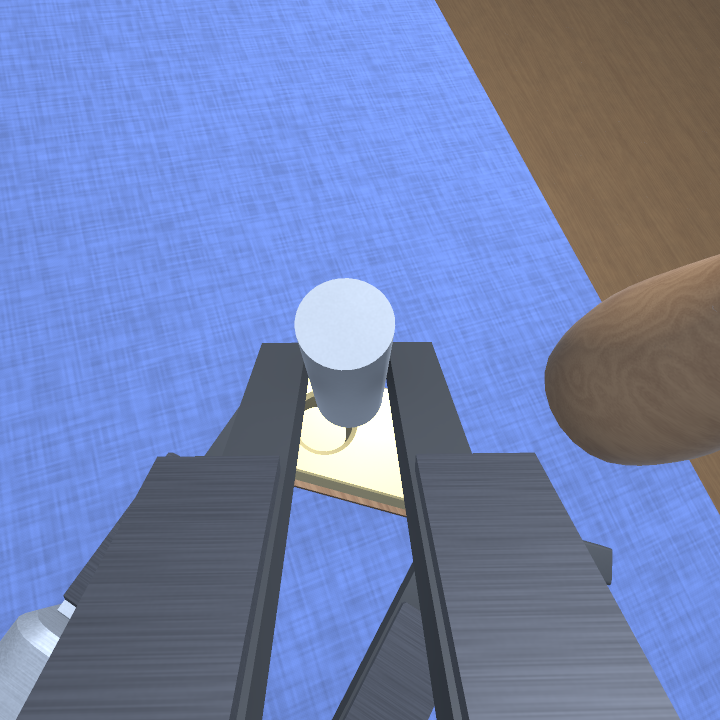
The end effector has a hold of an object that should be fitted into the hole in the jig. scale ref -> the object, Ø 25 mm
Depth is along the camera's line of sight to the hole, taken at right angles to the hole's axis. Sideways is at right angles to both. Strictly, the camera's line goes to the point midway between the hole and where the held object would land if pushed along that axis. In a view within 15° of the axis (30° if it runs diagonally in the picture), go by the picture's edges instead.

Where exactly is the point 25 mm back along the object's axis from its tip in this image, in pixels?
(347, 373)
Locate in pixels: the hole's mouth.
(324, 421)
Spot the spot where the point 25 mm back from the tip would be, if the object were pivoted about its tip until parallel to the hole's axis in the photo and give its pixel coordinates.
(360, 372)
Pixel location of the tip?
(349, 394)
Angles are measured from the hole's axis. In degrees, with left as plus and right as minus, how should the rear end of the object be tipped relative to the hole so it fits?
-8°
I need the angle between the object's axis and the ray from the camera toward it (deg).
16 deg
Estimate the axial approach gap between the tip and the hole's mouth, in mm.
38.2 mm
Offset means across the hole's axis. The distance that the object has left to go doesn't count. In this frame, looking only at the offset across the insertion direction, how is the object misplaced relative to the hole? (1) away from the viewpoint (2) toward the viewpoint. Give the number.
1
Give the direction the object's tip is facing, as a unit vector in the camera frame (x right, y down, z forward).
[0.00, 0.34, 0.94]
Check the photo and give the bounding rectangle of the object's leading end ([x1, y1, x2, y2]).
[315, 363, 382, 427]
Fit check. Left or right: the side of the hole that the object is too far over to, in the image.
Right
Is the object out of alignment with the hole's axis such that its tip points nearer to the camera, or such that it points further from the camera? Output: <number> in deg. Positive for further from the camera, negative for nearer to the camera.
5
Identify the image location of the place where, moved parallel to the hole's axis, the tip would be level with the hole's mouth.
(336, 419)
